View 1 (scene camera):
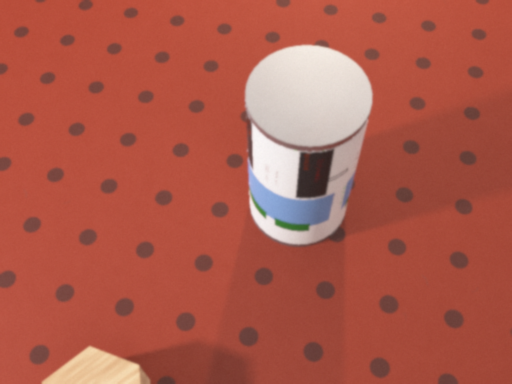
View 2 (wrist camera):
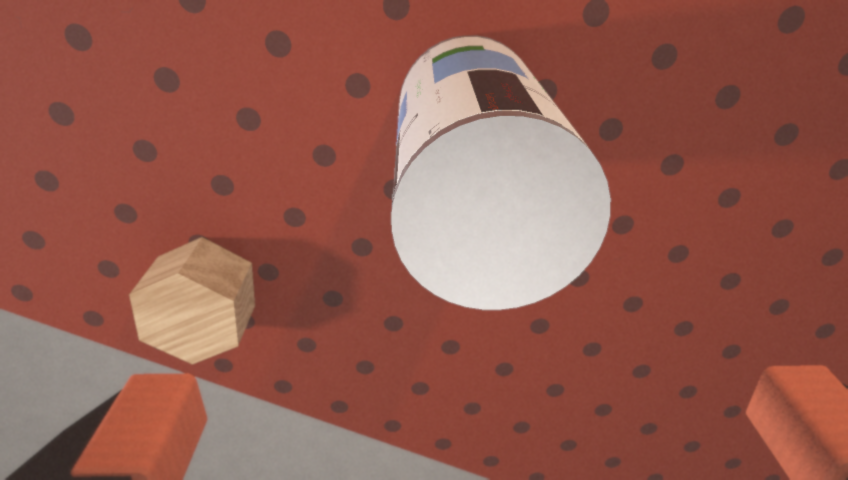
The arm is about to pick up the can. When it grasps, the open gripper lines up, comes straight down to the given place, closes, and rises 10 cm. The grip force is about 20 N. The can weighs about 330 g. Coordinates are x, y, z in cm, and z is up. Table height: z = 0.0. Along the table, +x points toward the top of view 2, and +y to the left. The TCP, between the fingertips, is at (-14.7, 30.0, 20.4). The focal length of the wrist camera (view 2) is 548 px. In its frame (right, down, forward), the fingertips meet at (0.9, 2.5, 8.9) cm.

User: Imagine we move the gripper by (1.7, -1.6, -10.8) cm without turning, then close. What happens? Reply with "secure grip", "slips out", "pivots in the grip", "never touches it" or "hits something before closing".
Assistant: slips out
